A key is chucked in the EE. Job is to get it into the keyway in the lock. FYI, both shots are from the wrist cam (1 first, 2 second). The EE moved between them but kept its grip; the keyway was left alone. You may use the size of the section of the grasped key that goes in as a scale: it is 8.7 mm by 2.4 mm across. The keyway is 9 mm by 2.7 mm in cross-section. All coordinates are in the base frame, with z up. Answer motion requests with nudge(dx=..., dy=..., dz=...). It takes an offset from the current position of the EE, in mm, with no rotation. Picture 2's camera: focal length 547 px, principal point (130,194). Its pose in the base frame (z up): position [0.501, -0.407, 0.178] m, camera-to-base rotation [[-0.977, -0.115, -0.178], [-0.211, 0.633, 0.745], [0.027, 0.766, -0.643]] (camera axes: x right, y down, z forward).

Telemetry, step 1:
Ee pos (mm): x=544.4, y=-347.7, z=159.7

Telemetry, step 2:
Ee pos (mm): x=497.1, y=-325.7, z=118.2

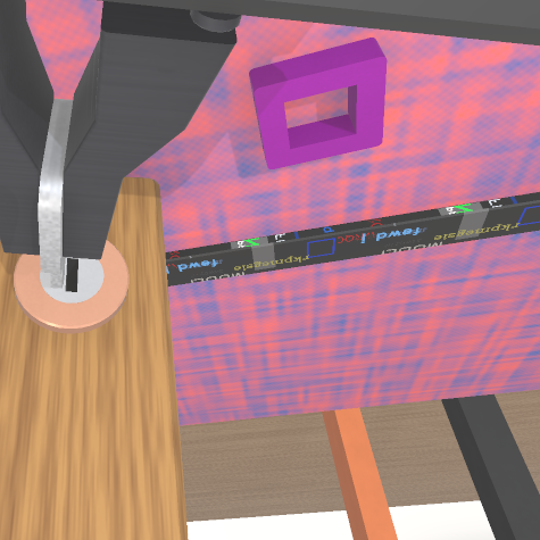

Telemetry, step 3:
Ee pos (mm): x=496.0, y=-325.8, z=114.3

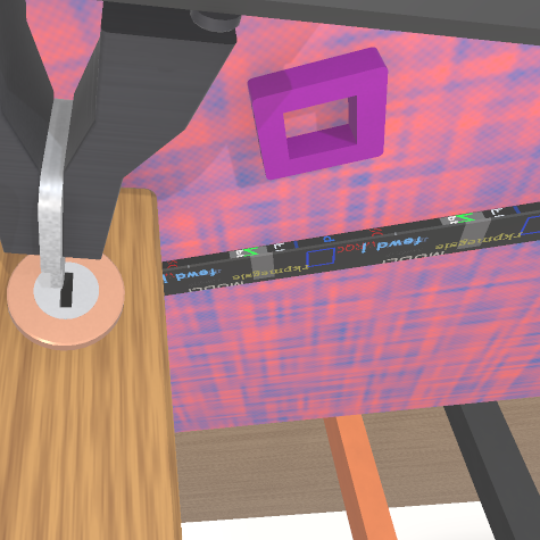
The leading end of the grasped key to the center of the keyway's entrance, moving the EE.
nudge(dx=-2.3, dy=4.4, dz=0.2)
